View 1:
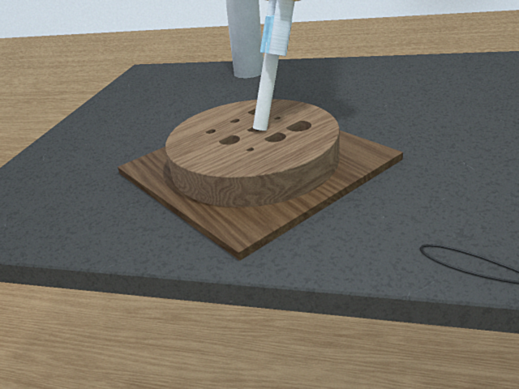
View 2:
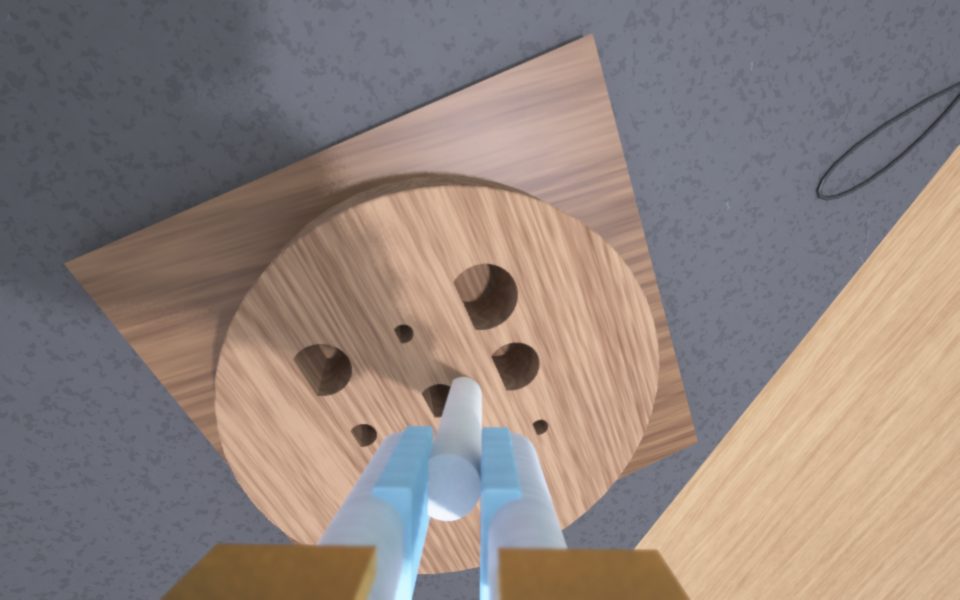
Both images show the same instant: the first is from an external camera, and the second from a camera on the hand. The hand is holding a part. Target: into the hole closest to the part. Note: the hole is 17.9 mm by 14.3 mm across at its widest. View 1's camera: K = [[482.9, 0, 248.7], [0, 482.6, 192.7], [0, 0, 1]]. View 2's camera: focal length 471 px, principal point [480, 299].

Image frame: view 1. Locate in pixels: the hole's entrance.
[254, 128]
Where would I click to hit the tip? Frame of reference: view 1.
[259, 128]
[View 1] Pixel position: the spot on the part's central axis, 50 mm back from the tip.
[266, 86]
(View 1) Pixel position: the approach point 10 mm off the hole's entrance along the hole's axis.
[253, 121]
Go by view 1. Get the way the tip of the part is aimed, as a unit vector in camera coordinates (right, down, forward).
[-0.15, 0.95, 0.28]
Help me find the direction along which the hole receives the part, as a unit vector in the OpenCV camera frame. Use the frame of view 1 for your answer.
[0.11, 0.84, 0.53]
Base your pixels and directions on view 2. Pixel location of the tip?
[463, 395]
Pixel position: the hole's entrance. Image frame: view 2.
[438, 401]
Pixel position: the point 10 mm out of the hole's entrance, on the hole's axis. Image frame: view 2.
[441, 413]
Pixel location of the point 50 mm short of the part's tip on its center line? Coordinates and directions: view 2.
[457, 428]
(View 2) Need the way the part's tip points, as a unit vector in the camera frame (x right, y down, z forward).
[0.00, -0.03, 1.00]
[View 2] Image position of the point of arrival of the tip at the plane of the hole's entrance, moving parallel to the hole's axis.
[462, 391]
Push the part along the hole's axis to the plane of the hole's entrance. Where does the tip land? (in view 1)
[260, 131]
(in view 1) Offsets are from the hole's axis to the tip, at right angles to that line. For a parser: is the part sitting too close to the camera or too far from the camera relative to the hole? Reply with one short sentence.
It is too close to the camera.
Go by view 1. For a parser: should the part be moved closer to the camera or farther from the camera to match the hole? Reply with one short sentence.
It should be moved farther from the camera.
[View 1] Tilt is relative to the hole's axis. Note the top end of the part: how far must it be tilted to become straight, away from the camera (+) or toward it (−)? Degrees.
-16°
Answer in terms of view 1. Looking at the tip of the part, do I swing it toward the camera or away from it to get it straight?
Away
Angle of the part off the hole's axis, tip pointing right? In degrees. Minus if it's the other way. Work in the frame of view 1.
-15
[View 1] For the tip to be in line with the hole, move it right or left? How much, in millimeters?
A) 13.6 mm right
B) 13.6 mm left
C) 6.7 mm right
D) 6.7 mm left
D
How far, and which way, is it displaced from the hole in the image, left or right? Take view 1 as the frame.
6.7 mm right
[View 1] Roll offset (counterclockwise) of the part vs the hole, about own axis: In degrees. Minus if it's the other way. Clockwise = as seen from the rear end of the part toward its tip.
-24
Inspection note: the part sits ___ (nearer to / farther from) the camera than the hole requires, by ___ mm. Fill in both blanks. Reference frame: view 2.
Nearer to, 1.9 mm
